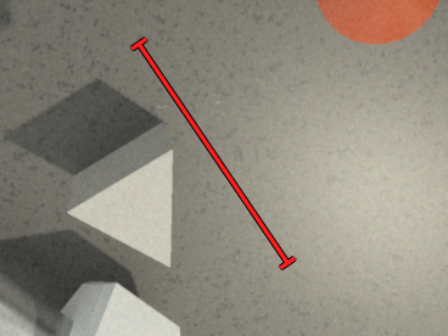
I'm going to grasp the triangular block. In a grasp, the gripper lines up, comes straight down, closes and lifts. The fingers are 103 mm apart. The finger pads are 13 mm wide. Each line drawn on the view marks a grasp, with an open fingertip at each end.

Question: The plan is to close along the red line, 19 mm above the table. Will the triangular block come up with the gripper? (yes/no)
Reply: no
